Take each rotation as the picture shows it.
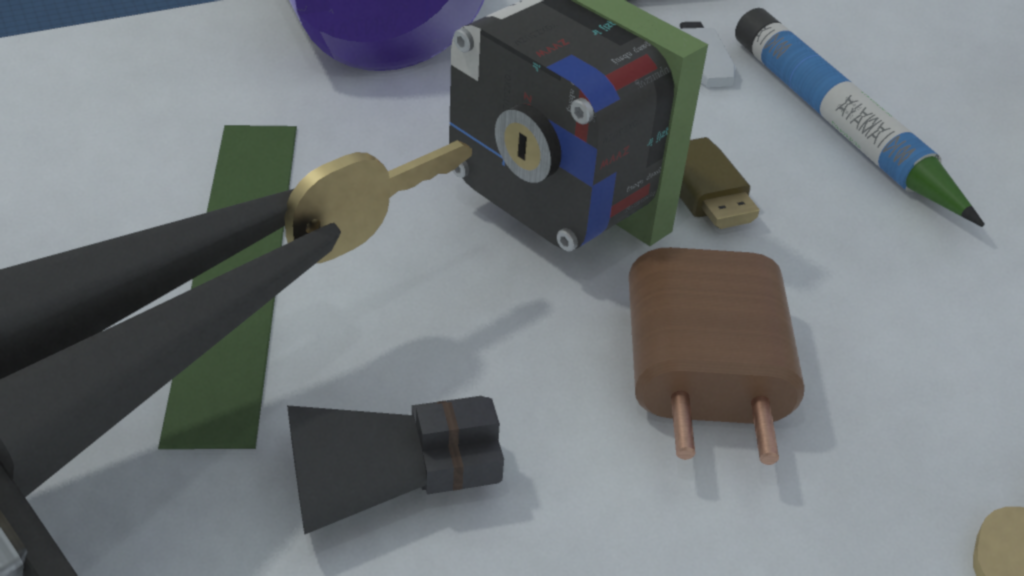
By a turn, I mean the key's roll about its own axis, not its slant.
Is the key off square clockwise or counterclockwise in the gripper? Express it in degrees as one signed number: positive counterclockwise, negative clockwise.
+24
